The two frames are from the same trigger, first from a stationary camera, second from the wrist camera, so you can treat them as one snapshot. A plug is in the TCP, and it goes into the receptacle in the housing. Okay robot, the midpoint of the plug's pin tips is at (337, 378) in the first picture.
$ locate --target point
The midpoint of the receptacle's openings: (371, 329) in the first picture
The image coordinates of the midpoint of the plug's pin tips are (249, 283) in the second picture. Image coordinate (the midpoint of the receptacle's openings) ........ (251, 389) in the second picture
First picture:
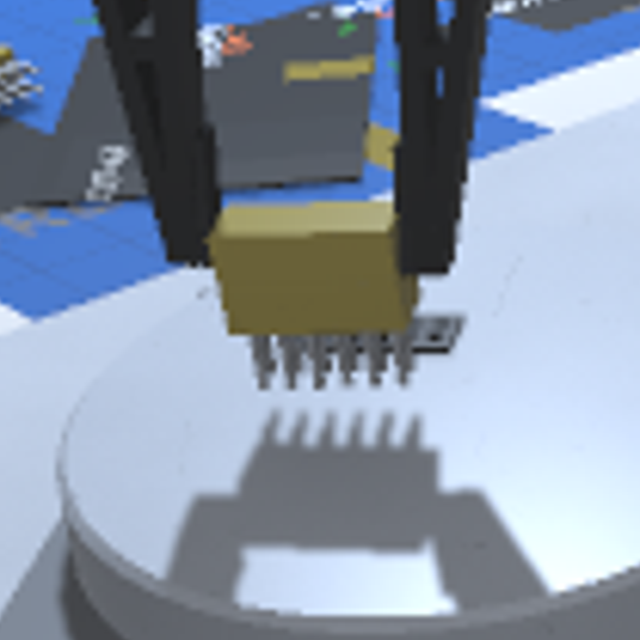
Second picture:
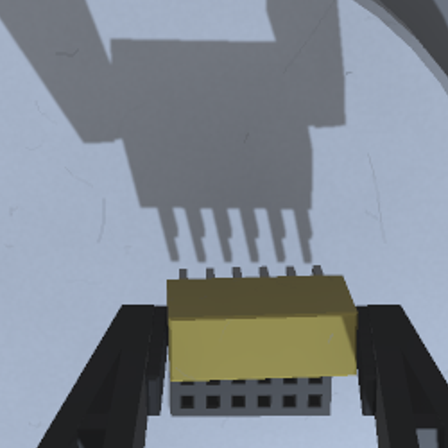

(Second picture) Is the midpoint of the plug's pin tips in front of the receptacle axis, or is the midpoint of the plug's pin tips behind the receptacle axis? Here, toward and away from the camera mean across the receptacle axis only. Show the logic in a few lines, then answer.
The second picture: leading end at (249, 283), receptacle at (251, 389)
The first picture: leading end at (337, 378), receptacle at (371, 329)
Let g be the gap along the axis, d the offset away from the second picture's camera, and s the offset to the right in the second picture
s ≈ 1.5 mm
In the second picture it looks -13.8 mm out along the axis: 0.43 g + 0.9 d - 0.01 s = -13.8
In the first picture it looks -5.3 mm out along the axis: 0.88 g + 0.47 d + 0.1 s = -5.3
Solving: g = 2.7 mm, d = -16.6 mm
So: in front
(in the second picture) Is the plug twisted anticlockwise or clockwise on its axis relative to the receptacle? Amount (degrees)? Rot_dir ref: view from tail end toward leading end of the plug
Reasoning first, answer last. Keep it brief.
Across its leading end, its midline runs from (179, 285) to (320, 281)
Matched to the receptacle, that would run from (179, 284) to (320, 282)
So it's rolled about 1° anticlockwise
So: 1° anticlockwise
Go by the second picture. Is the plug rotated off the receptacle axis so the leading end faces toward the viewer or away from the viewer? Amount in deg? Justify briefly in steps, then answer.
If it were straight, the plug would be seen about 21° from end-on
It's seen about 20° from end-on
Its tail end leans 21 - 20 = 1° toward the viewer, so its leading end points away from the viewer
So: 1° away
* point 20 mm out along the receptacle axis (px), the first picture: (349, 188)
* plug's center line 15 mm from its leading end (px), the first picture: (316, 271)
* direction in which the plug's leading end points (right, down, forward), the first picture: [0.14, 0.84, 0.53]
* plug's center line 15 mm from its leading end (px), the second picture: (258, 324)
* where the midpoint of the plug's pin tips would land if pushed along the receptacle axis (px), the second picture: (248, 275)
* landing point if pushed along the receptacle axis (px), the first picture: (341, 397)
